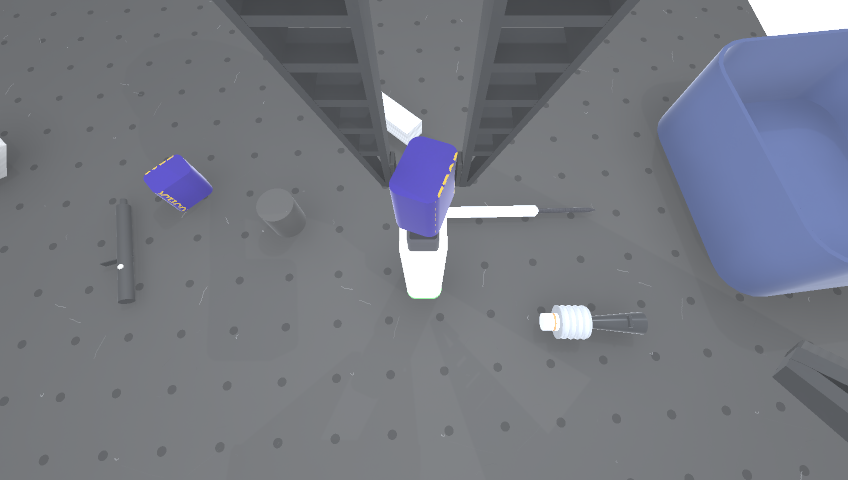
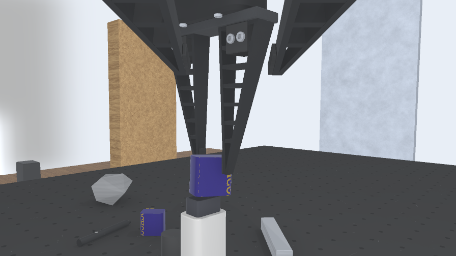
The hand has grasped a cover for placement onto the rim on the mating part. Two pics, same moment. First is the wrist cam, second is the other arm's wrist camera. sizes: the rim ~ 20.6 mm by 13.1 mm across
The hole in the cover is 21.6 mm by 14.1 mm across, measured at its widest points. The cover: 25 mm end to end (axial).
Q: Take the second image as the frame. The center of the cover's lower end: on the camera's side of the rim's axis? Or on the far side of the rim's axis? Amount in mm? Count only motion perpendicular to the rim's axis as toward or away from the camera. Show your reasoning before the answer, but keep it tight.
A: The second image: leading end at (210,193), rim at (203,196)
The first image: leading end at (425,206), rim at (423,218)
Let g be the gap along the axis, d the offset away from the second image's camera, and s the offset to the right in the second image
s ≈ 4.3 mm
In the second image it looks 2.0 mm out along the axis: 0.96 g + 0.27 d = 2.0
In the first image it looks 1.1 mm across the axis (right is positive): -0.74 d + 0.67 s = 1.1
Solving: g = 1.4 mm, d = 2.4 mm
=> 2.4 mm to the far side
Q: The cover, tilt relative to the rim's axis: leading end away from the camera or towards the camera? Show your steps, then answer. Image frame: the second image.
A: If it were straight, the cover would be seen about 75° from end-on
It's seen about 78° from end-on
Its tail end leans 78 - 75 = 3° away from the camera, so its leading end points towards the camera
=> towards
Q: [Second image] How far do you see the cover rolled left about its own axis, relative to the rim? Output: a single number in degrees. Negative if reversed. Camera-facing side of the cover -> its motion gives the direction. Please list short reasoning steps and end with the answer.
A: Across its leading end, its midline runs from (191,194) to (227,192)
Matched to the rim, that would run from (195,195) to (223,191)
So it's rolled about 21° left
=> +21
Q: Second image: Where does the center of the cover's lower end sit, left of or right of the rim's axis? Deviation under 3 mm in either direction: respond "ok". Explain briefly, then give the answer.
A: Leading end at (210,193), rim at (203,196)
Gap along the axis ≈ 1.4 mm
Pushed straight on, it lands at (210,195)
Its miss has a component of 6.4 px right
Scale that way ≈ 1.51 px/mm
Offset = 6.4 / 1.51 = 4.2 mm
=> right
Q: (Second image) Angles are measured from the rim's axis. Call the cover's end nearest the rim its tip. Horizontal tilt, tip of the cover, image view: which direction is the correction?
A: Right
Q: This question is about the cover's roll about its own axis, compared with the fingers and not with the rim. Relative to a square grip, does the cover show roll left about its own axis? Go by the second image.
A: yes
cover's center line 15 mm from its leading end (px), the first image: (424,185)
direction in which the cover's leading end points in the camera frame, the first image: [0.02, 0.41, 0.91]
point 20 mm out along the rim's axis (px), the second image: (203,166)
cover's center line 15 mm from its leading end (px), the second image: (210,171)
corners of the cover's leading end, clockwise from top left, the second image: (187,191), (222,190), (232,195), (196,197)
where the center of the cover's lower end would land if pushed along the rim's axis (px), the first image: (425,208)
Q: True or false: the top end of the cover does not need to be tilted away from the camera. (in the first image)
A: True
